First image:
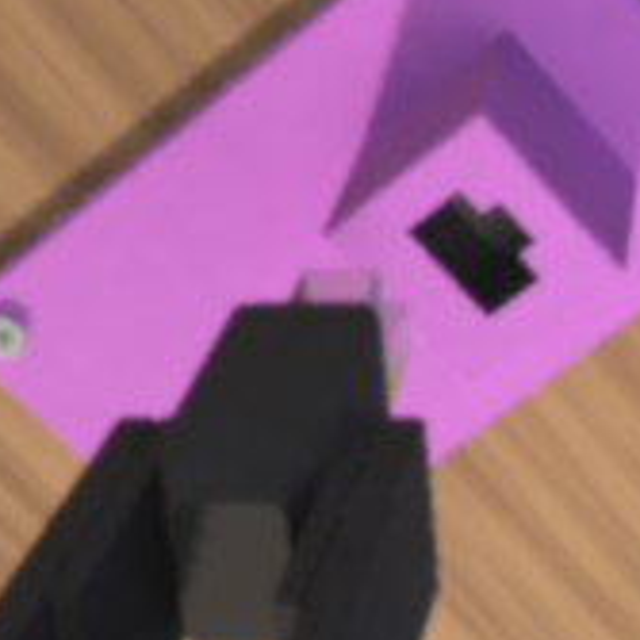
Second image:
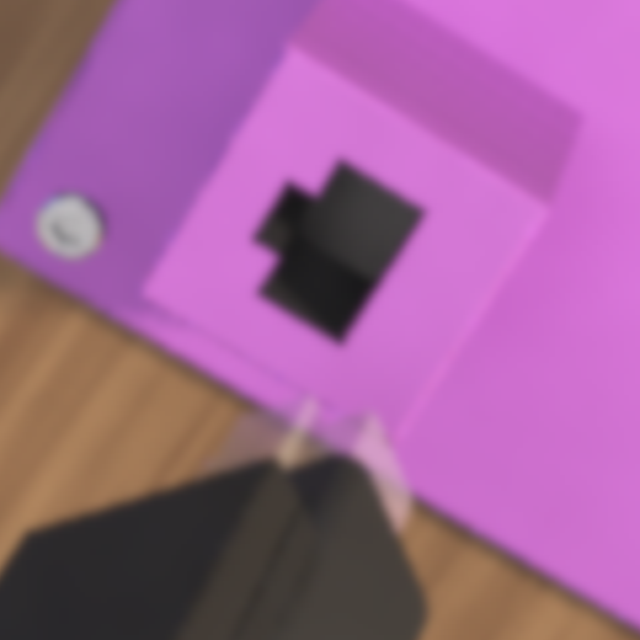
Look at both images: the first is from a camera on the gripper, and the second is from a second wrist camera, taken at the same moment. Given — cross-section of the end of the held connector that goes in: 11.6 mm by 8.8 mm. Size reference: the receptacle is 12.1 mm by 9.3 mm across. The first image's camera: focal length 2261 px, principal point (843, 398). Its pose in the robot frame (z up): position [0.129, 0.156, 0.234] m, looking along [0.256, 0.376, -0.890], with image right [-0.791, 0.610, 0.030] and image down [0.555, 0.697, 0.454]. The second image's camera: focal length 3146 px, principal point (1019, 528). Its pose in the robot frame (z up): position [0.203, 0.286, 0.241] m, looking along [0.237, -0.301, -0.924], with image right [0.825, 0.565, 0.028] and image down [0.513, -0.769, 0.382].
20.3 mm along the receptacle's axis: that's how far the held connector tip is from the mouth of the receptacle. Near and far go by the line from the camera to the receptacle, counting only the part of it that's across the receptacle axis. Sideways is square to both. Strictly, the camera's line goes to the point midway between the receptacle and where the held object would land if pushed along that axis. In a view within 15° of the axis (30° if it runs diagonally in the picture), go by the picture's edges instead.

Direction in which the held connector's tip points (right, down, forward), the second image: [-0.01, -0.40, 0.92]
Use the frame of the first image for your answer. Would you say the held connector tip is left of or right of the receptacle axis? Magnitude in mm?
Left, 9 mm
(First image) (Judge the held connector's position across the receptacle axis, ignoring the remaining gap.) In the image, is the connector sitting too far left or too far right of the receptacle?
Left
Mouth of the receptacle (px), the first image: (473, 255)
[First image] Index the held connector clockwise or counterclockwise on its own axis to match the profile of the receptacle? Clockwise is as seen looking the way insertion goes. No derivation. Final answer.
Counterclockwise
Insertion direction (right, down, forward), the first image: [-0.03, -0.45, 0.89]
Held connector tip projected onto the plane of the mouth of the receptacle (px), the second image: (362, 373)
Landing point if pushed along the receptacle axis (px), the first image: (382, 237)
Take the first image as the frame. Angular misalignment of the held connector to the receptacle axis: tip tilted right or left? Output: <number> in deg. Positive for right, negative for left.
1
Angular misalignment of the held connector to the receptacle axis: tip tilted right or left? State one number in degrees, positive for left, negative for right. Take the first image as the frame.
-1
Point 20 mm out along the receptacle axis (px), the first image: (448, 343)
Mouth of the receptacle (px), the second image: (340, 253)
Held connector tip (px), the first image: (348, 326)
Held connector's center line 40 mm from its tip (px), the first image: (249, 546)
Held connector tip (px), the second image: (310, 478)
